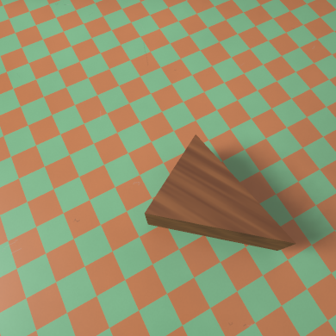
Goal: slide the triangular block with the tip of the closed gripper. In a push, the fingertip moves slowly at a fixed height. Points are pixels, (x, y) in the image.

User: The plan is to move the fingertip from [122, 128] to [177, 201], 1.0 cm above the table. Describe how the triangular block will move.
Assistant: It slides, and turns counterclockwise by about 10° (seen from above).

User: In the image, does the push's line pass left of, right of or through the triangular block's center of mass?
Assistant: Left of it

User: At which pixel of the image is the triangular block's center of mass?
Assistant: [207, 201]

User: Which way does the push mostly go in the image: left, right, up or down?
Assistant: down
